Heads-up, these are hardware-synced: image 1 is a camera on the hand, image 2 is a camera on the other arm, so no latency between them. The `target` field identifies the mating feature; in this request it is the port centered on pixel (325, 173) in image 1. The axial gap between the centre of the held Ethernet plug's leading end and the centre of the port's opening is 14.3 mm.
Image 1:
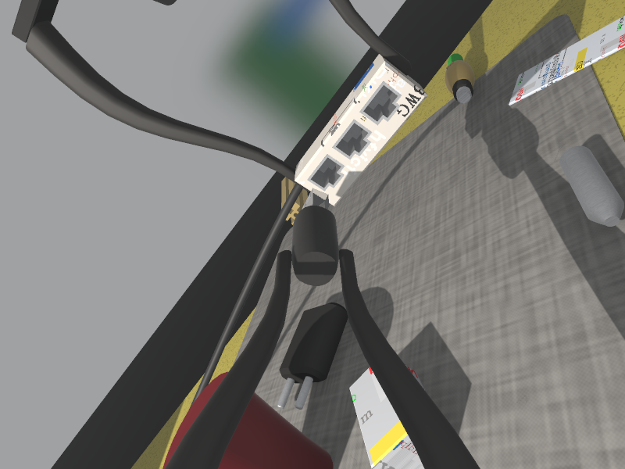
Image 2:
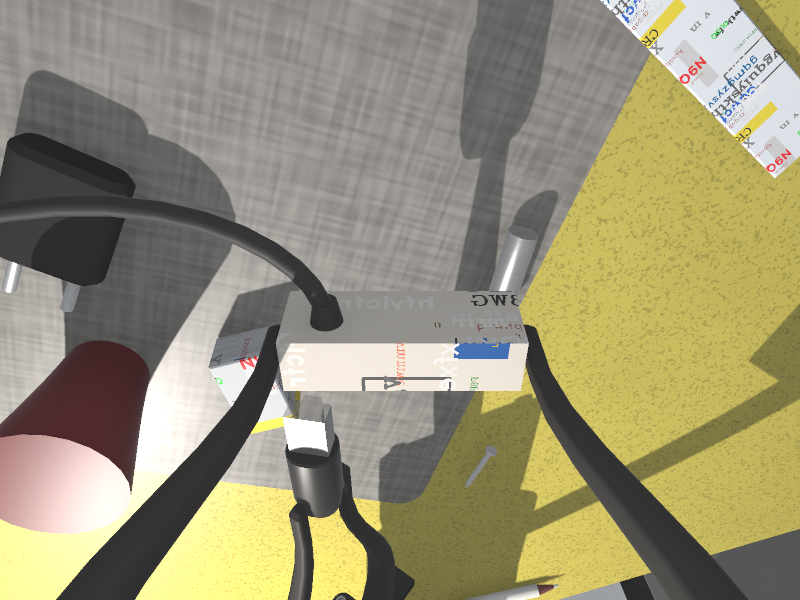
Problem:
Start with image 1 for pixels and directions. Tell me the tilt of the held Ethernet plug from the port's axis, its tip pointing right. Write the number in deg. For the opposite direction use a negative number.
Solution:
-1.4

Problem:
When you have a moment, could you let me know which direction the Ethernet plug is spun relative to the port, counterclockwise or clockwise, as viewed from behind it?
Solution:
Counterclockwise

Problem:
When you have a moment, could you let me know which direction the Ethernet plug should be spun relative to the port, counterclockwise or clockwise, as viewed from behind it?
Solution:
Clockwise

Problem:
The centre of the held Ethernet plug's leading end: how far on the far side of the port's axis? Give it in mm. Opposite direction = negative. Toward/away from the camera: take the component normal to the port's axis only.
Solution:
6.1
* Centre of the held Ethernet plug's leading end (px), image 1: (314, 202)
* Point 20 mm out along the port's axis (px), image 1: (326, 195)
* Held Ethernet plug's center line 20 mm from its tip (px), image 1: (314, 231)
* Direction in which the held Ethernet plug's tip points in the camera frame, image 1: [-0.01, -0.55, 0.83]
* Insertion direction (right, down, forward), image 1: [0.01, -0.54, 0.84]
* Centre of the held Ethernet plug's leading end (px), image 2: (306, 410)
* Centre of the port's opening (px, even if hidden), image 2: (331, 370)
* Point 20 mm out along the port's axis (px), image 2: (336, 424)
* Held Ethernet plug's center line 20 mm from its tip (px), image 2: (313, 456)
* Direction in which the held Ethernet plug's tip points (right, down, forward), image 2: [0.00, -0.79, -0.61]
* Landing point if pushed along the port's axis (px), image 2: (301, 371)
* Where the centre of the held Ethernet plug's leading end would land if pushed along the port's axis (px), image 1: (314, 186)
